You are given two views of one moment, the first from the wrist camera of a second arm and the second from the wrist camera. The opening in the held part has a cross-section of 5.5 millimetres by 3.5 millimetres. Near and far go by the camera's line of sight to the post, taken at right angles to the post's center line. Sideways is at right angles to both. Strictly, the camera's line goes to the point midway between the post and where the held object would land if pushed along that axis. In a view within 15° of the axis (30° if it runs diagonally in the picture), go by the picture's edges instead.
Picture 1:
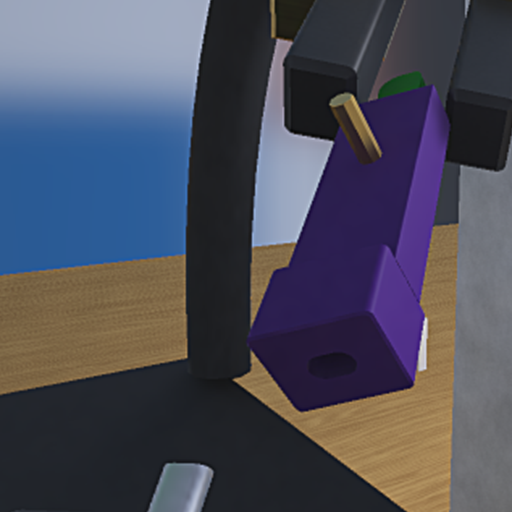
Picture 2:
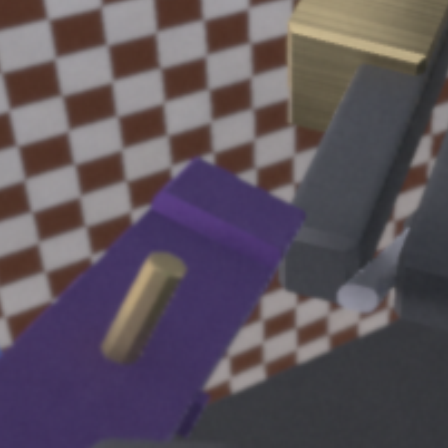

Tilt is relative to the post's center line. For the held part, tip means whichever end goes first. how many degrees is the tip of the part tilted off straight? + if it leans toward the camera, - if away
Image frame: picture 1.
+14°
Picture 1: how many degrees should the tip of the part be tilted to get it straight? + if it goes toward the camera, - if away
-14°
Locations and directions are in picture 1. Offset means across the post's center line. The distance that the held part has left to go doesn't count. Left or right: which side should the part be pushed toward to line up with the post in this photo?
left
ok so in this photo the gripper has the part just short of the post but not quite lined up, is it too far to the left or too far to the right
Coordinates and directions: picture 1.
too far to the right
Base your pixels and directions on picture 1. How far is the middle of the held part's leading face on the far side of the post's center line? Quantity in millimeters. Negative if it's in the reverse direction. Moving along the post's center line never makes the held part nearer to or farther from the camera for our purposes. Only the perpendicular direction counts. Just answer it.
-12
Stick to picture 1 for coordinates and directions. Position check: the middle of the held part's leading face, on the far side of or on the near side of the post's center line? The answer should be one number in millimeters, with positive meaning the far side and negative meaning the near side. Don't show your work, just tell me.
-12
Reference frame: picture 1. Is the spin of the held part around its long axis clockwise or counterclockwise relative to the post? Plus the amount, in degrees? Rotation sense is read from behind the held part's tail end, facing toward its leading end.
16° clockwise
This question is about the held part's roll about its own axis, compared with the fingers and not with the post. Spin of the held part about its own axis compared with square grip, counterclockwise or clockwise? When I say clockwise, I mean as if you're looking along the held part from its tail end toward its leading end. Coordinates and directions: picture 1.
clockwise
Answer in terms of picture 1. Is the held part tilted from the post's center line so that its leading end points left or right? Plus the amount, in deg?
1° left
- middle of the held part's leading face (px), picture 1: (331, 365)
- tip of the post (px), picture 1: (189, 469)
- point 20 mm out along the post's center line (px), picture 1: (242, 314)
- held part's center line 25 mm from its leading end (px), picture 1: (369, 226)
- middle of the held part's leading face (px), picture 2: (229, 226)
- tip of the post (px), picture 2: (357, 298)
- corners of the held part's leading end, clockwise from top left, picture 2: (195, 153), (309, 211), (262, 297), (149, 241)
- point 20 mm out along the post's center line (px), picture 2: (316, 338)
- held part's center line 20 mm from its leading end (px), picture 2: (167, 304)
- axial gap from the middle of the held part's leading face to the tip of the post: 9 mm
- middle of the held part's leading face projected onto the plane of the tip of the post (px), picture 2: (254, 215)
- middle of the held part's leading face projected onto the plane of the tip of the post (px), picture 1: (311, 445)
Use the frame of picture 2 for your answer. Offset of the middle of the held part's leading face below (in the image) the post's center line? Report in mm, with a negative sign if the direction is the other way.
-10
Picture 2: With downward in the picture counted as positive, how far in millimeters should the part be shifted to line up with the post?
+10 mm
